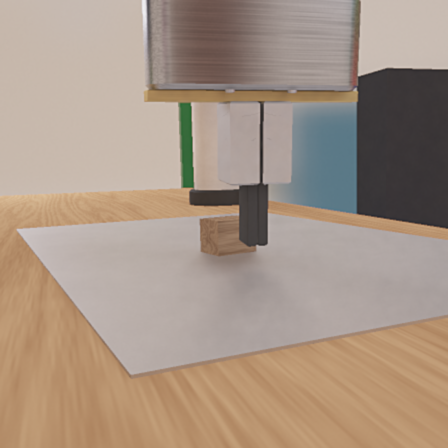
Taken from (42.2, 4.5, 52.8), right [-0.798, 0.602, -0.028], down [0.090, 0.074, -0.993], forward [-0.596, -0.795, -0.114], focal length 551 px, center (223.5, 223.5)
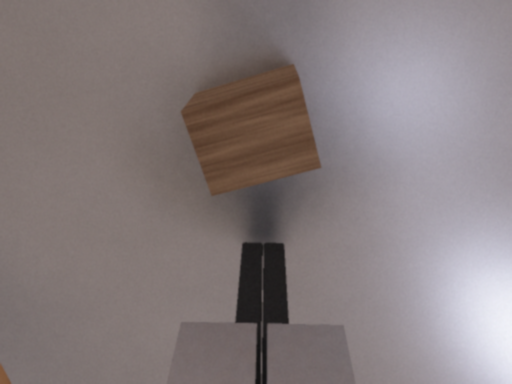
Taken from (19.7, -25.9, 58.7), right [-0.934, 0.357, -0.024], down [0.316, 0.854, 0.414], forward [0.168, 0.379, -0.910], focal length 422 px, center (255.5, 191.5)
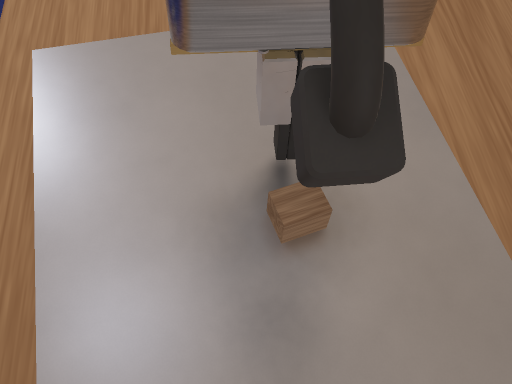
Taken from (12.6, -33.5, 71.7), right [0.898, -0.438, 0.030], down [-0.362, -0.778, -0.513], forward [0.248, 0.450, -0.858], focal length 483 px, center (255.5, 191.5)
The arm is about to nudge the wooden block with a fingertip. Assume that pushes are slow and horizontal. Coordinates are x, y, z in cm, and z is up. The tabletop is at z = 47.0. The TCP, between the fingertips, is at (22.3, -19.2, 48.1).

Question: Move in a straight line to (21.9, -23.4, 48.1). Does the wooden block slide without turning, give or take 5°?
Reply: No

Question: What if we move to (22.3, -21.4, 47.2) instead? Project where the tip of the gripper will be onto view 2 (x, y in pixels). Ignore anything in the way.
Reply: (237, 187)

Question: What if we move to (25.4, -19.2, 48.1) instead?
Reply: (169, 291)

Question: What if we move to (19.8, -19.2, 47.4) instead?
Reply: (341, 225)
